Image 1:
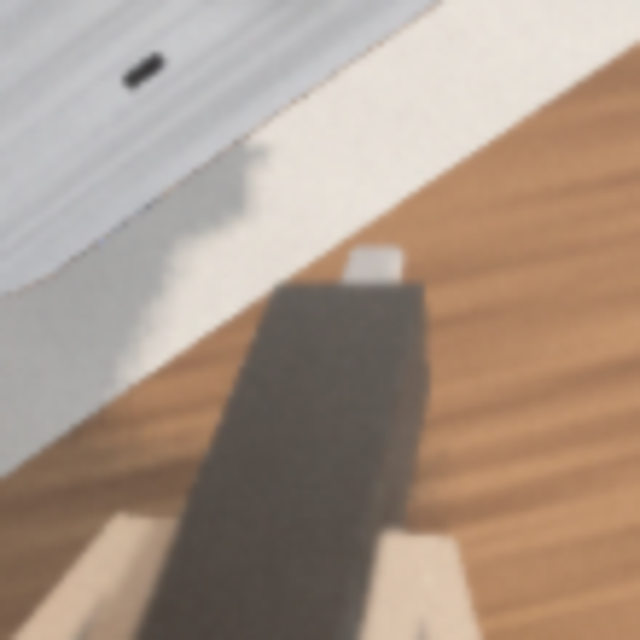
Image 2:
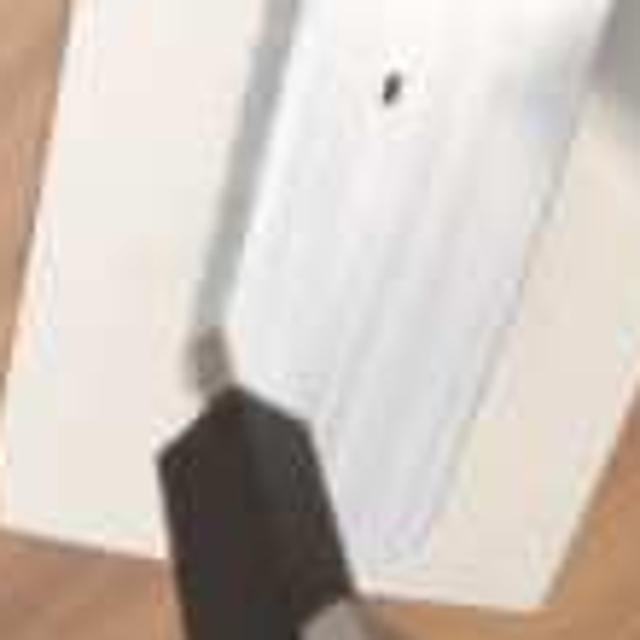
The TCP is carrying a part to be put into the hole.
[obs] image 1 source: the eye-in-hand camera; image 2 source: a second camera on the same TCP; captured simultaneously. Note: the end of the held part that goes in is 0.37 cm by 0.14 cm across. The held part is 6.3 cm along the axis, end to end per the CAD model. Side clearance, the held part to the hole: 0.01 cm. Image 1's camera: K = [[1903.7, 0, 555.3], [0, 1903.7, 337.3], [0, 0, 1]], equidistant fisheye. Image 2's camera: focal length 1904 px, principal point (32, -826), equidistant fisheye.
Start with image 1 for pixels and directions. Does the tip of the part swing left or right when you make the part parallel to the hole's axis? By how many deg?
left, 13°
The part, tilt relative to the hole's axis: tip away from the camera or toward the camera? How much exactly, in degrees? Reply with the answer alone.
away, 8°
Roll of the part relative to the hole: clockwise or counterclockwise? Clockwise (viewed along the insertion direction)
clockwise
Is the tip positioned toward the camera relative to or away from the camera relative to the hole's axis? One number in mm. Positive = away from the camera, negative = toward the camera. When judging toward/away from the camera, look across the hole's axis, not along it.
+6
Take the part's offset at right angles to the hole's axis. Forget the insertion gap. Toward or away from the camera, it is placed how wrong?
Too far away from the camera
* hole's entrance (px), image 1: (143, 71)
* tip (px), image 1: (378, 253)
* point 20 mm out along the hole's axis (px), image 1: (148, 179)
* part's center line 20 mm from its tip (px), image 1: (340, 379)
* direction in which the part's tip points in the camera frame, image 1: [0.03, -0.42, 0.91]
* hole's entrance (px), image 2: (391, 89)
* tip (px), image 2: (208, 337)
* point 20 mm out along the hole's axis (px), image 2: (383, 224)
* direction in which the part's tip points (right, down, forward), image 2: [-0.04, -0.03, 1.00]
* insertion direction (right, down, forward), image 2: [0.19, -0.14, 0.97]
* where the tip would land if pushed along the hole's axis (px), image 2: (241, 156)
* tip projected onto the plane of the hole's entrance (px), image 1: (337, 104)
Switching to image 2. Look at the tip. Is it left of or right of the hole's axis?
left
